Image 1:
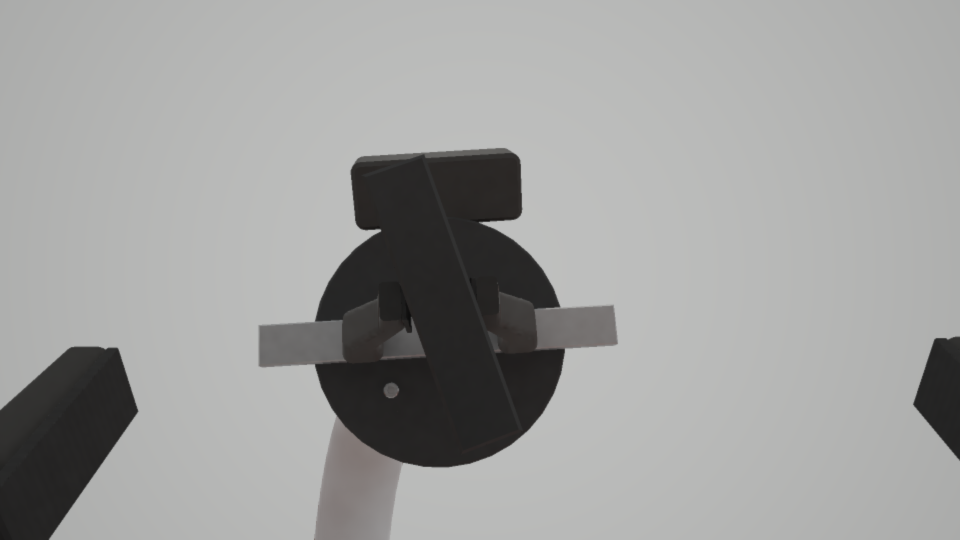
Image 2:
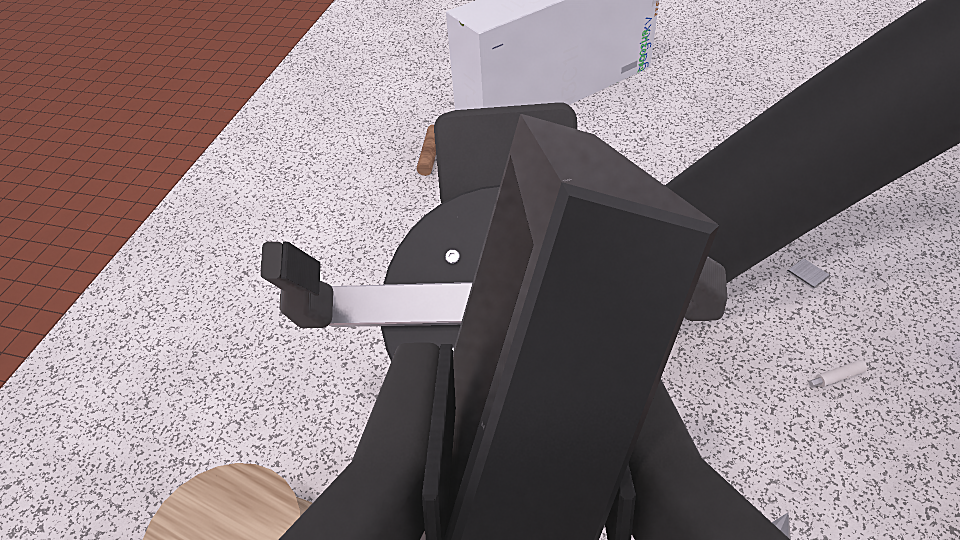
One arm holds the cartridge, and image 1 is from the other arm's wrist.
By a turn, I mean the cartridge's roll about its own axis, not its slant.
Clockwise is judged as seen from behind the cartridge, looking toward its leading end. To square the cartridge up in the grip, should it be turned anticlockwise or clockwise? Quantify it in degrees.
anticlockwise, 16°
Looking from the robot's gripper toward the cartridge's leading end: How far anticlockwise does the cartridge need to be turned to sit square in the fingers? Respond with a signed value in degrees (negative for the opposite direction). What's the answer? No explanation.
16
